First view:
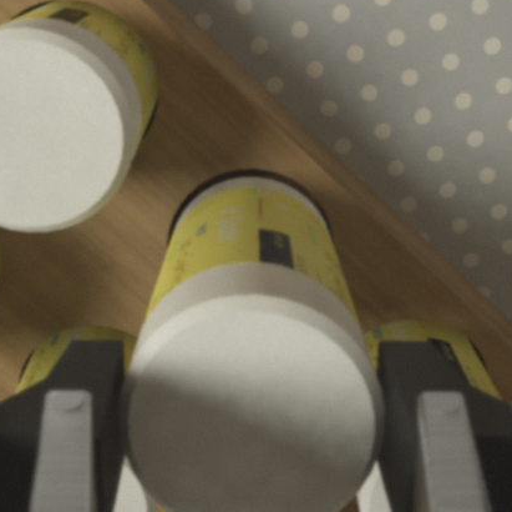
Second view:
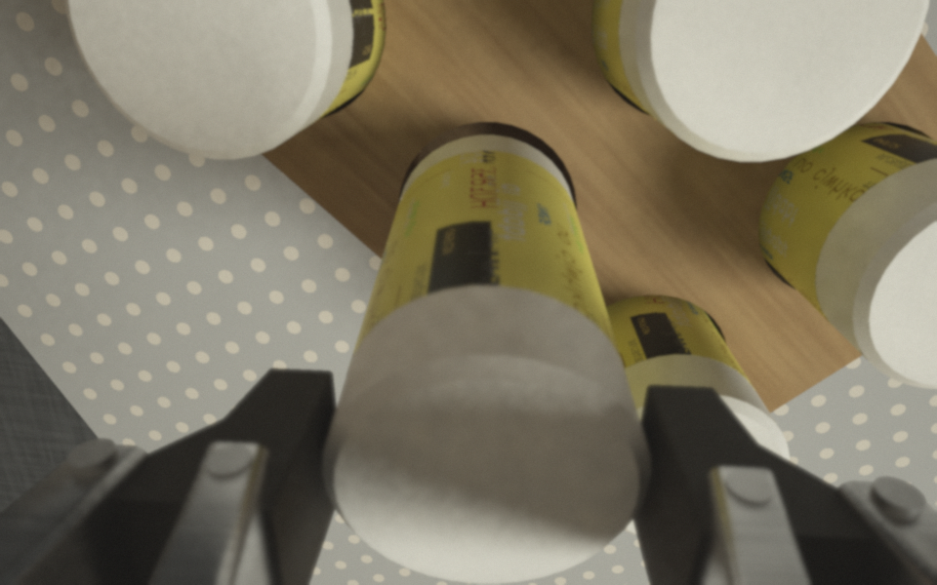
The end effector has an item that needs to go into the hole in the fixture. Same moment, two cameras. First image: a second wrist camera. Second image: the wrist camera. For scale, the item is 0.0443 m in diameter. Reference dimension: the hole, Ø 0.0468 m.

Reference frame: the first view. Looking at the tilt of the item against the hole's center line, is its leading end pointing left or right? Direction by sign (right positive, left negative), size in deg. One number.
+1

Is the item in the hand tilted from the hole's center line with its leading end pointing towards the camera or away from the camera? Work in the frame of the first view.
Away

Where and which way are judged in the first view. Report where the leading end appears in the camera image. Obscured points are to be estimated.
(251, 253)

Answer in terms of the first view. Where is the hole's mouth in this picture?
(250, 247)

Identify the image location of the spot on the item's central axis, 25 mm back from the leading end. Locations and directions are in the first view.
(251, 287)

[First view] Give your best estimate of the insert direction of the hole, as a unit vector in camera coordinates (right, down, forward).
[0.01, -0.28, 0.96]

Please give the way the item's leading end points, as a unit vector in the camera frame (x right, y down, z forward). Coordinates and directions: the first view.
[0.03, -0.18, 0.98]

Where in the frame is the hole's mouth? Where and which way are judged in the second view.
(486, 212)

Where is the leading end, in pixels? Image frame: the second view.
(485, 217)

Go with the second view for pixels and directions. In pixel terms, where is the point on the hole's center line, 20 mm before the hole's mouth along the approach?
(484, 240)

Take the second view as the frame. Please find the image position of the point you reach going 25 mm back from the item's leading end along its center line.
(485, 265)

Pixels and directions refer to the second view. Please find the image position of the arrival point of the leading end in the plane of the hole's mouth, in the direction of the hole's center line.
(486, 212)

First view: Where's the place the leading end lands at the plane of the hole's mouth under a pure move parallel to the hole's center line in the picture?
(250, 247)
